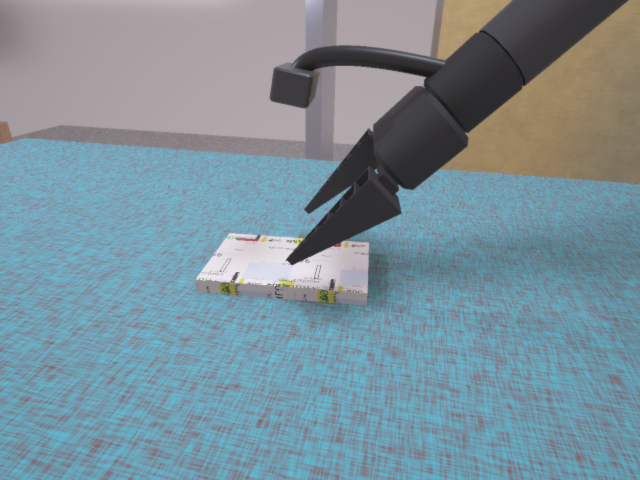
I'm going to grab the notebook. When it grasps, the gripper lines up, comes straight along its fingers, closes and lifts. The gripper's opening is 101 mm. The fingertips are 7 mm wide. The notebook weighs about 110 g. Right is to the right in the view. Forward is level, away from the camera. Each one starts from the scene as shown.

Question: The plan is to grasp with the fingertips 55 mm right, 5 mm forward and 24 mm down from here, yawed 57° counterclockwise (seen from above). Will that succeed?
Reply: No

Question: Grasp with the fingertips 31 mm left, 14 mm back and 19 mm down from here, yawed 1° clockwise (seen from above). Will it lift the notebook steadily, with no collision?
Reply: Yes

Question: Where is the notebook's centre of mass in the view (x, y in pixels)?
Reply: [289, 265]

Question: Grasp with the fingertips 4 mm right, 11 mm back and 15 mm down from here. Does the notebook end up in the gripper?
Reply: No

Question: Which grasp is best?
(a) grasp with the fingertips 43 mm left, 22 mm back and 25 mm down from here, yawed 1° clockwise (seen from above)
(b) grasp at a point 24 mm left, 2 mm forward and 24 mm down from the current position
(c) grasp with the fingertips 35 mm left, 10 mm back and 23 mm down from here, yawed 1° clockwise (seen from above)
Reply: (c)

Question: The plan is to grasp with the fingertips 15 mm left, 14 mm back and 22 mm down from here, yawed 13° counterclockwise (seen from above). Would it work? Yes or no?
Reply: Yes
